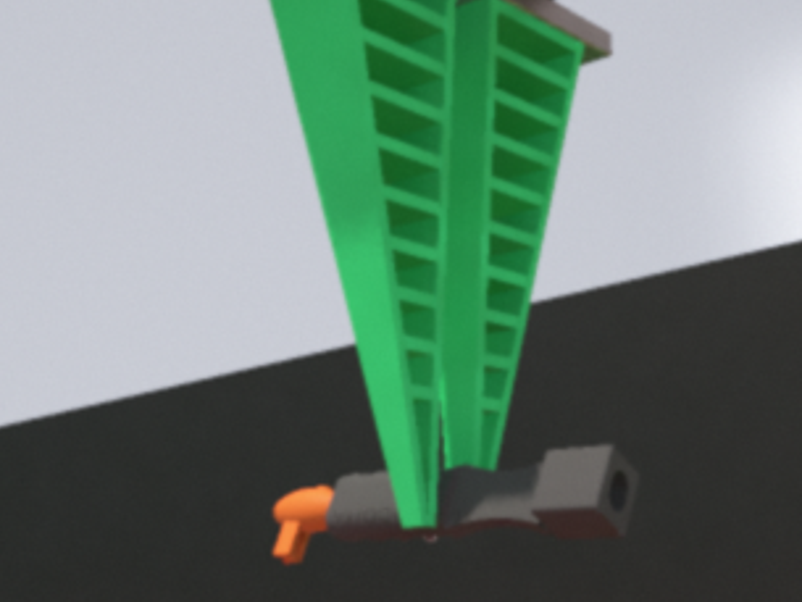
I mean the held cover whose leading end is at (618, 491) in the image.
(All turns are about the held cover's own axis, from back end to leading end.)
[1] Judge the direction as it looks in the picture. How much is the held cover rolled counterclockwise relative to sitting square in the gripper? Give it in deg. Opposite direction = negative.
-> -27
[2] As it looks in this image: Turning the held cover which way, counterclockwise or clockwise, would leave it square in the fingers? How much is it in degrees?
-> 27° counterclockwise
